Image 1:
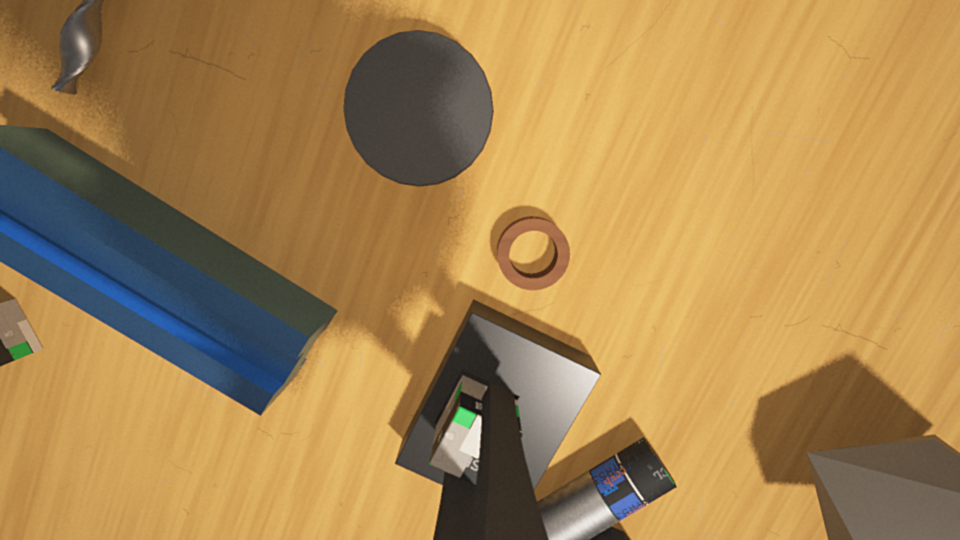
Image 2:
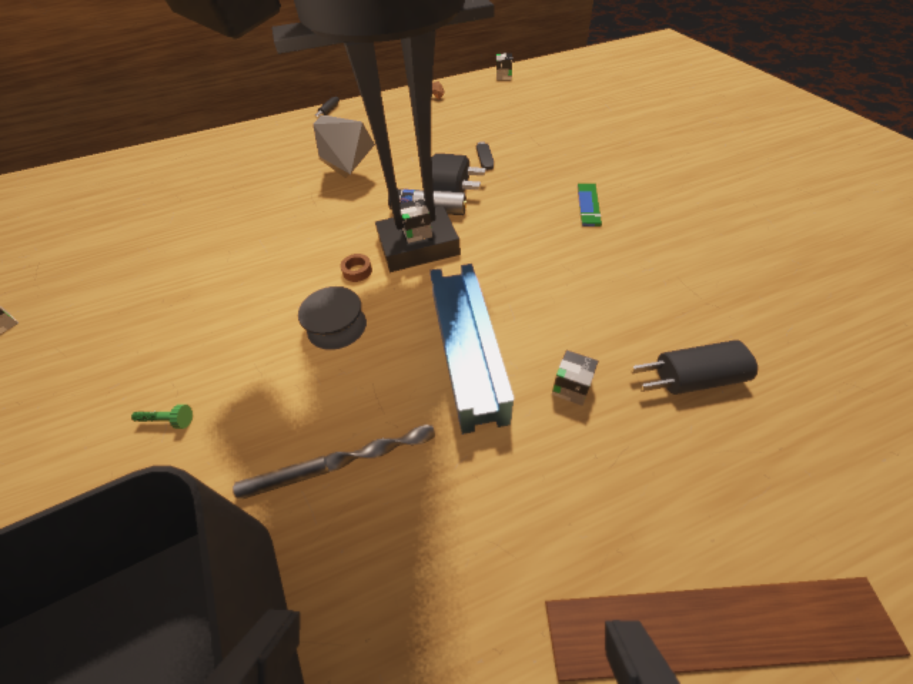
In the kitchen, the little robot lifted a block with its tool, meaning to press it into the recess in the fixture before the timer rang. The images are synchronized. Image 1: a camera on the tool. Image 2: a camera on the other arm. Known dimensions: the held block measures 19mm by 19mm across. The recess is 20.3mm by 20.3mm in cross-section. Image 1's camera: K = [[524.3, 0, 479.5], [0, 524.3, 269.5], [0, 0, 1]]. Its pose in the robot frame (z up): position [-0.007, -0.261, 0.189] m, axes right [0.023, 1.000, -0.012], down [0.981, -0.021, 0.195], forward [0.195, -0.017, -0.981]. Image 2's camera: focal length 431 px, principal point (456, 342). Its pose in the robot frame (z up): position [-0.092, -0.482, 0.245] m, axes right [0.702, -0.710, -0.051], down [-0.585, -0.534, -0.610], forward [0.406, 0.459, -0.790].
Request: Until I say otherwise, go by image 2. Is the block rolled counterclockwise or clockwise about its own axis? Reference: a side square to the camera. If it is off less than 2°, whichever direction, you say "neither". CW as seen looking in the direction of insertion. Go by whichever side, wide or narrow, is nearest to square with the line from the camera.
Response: counterclockwise
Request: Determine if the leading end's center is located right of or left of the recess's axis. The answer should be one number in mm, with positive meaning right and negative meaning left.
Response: 0.1
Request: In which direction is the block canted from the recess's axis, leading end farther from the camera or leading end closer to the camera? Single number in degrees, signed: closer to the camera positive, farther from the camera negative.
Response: 0.4
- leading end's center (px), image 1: (476, 412)
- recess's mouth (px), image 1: (476, 409)
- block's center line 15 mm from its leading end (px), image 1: (475, 437)
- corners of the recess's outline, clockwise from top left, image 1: (462, 369), (520, 396), (491, 449), (434, 422)
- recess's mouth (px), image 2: (417, 235)
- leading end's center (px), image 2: (417, 232)
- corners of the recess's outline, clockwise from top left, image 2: (401, 230), (426, 224), (433, 239), (407, 246)
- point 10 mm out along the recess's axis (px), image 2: (415, 224)
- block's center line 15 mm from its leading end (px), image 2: (414, 216)
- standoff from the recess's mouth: 2.0 mm
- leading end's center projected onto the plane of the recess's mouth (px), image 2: (417, 235)
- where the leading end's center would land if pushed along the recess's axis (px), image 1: (476, 409)
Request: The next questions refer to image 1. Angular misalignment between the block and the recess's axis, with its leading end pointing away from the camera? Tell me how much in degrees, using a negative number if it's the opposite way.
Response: -0.2
